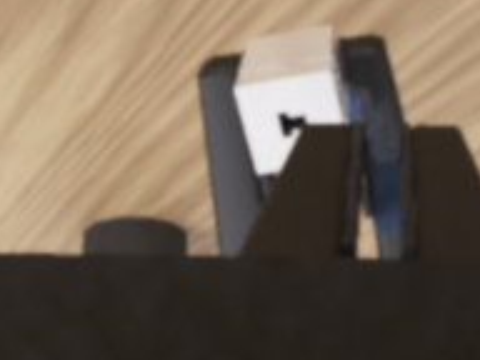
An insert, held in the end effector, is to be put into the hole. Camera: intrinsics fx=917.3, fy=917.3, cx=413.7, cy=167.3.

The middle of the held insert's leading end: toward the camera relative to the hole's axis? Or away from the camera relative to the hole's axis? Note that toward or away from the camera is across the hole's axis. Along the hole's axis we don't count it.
Toward

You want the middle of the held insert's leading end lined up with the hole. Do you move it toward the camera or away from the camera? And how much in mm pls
6 mm away

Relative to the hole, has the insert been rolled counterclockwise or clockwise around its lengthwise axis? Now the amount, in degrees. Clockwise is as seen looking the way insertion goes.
Hard to tell from this view: probably between 28 degrees clockwise and 0 degrees. I'd look again from closer, or from another side.

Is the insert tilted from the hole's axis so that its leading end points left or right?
Left

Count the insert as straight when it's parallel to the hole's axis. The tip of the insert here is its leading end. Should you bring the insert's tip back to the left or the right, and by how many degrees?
The right, 6°

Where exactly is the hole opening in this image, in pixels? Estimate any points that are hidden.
[293, 123]

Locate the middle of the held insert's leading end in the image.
[355, 92]

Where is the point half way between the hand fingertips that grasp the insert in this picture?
[381, 151]

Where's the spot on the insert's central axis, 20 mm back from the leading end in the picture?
[372, 148]

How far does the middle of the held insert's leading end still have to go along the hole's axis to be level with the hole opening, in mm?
0 mm

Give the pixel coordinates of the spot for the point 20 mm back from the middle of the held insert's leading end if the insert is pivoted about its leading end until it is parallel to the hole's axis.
[357, 149]

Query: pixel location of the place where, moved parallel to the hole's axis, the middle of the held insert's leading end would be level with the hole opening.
[355, 91]

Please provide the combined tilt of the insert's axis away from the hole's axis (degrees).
6
